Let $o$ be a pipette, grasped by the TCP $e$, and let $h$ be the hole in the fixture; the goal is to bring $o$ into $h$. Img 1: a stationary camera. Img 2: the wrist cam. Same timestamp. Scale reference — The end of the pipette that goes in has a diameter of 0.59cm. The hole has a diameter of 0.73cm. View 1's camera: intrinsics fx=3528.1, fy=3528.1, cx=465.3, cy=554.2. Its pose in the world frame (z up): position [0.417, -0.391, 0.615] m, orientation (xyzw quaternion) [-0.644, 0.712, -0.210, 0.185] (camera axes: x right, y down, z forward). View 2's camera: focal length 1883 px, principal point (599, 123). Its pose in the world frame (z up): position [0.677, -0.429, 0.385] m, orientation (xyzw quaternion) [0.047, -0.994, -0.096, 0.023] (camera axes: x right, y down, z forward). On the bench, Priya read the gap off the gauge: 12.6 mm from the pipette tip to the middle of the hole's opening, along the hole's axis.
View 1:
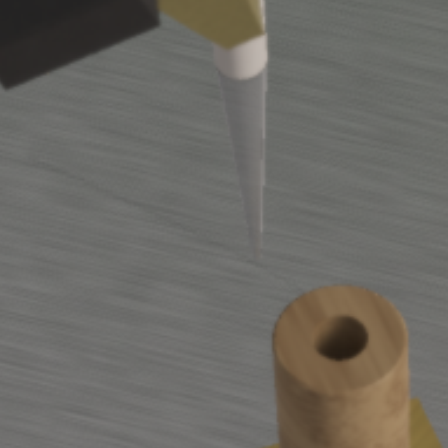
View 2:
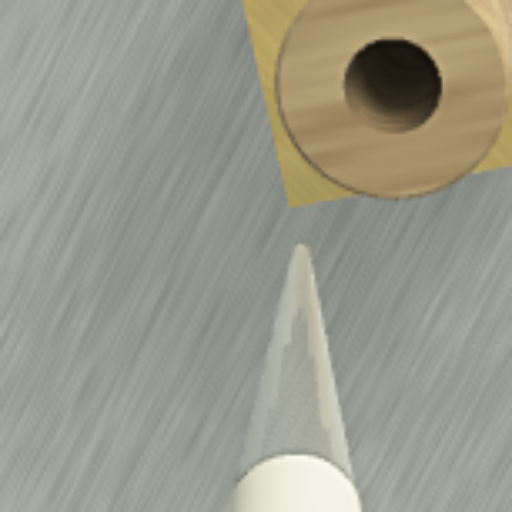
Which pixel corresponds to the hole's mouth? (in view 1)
(340, 337)

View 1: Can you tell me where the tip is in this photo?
(256, 255)

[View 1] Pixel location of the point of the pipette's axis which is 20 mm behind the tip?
(249, 170)

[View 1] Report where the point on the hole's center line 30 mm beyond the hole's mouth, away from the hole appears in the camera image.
(334, 192)

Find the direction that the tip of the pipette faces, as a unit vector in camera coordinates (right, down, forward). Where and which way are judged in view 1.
[-0.01, 0.44, 0.90]

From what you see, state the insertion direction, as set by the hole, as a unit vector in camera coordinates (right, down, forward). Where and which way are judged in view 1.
[-0.01, 0.54, 0.84]

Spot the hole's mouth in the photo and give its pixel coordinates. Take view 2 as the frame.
(392, 86)

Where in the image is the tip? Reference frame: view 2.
(300, 252)

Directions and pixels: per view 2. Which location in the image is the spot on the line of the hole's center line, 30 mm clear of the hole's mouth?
(356, 175)

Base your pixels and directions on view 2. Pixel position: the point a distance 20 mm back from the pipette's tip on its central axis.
(298, 346)

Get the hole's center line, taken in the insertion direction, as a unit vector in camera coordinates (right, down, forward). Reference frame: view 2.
[-0.04, -0.19, 0.98]

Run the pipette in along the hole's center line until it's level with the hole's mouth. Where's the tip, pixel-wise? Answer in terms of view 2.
(320, 208)

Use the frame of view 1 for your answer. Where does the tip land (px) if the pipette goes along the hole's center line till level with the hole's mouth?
(261, 314)

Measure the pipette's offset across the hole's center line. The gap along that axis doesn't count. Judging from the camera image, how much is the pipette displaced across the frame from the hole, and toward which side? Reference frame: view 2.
5.6 mm toward the left

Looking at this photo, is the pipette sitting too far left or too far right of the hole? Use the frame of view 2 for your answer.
It's sitting too far left.

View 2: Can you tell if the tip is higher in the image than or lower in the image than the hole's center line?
lower

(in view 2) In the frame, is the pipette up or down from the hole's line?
It's down from the line in the frame.

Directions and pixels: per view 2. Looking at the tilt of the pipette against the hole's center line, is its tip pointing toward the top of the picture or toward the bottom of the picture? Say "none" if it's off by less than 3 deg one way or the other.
none

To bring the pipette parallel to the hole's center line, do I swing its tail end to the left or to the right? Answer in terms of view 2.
left

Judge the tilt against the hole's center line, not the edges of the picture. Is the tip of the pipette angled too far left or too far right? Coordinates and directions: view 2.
Too far left
